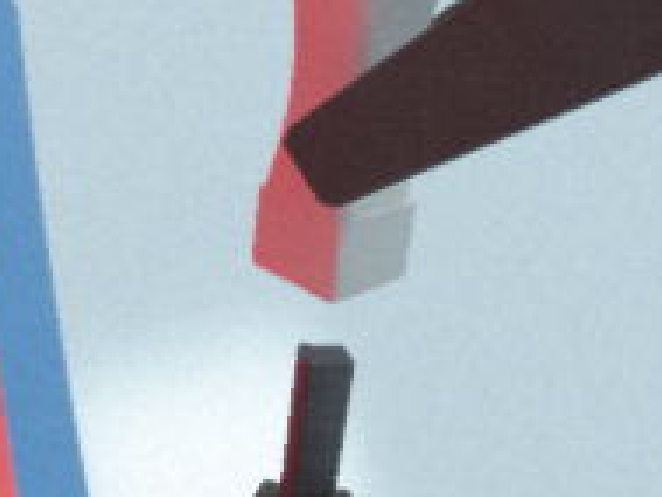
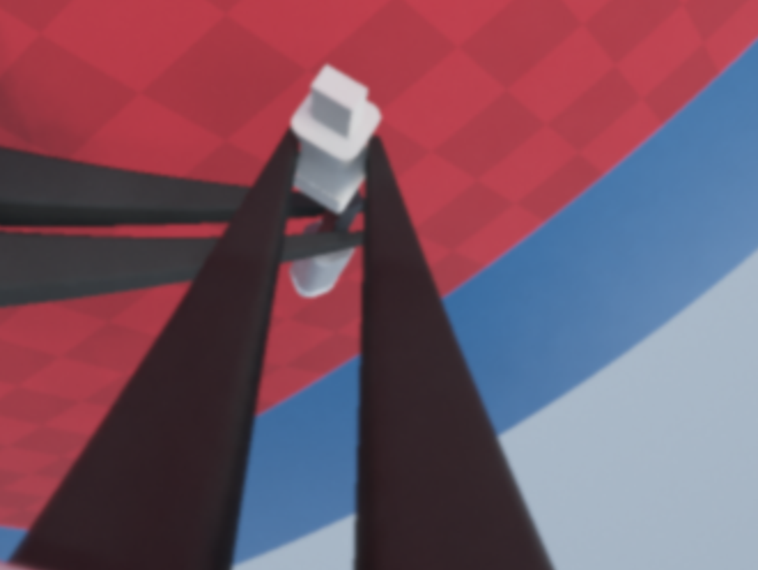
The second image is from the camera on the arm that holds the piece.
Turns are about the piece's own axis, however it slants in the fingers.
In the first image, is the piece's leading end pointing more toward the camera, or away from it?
Away

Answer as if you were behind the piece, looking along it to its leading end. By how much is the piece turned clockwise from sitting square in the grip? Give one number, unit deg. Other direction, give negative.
27

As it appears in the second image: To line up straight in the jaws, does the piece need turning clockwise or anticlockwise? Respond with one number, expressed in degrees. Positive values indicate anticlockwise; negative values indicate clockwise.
27

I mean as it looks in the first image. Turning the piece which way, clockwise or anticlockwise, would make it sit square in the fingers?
Anticlockwise

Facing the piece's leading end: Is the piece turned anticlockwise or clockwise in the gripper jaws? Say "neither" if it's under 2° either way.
Anticlockwise
